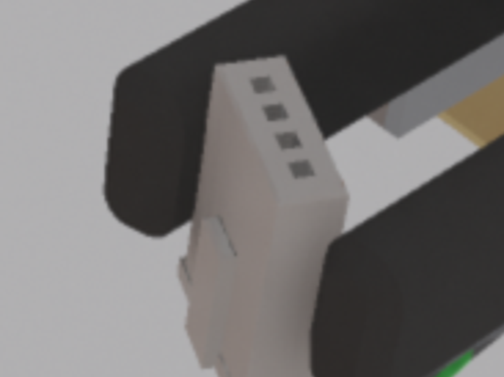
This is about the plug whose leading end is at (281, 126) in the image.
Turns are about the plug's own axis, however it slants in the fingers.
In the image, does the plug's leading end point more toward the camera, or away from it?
Toward
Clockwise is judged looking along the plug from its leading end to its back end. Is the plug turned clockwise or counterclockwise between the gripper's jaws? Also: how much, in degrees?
26 degrees clockwise
